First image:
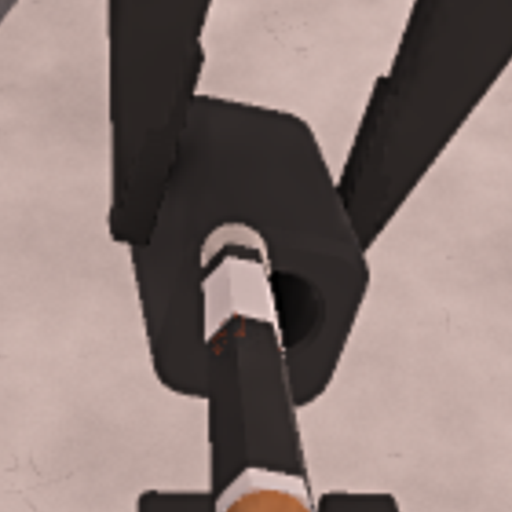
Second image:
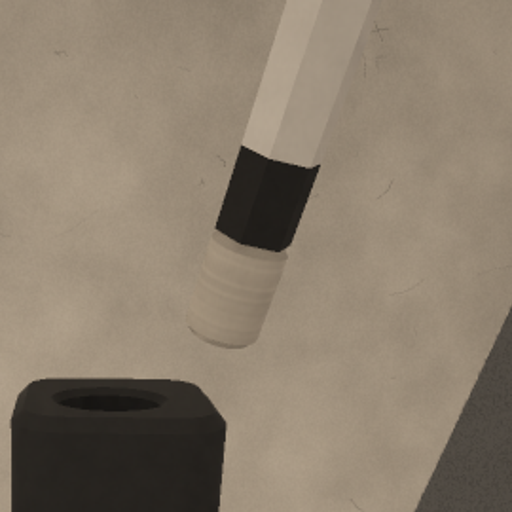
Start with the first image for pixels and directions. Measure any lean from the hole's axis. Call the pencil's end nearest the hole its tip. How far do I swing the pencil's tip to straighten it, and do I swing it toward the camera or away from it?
19°, toward the camera

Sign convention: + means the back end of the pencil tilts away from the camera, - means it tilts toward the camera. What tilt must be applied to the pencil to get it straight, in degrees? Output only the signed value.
+19

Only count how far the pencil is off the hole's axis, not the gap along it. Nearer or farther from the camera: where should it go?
farther

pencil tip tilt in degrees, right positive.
2

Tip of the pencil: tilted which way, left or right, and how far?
2° to the right

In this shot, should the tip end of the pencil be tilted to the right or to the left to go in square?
It should be tilted to the left.

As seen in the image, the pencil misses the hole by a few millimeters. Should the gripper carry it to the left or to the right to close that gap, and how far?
To the right, 2.6 mm
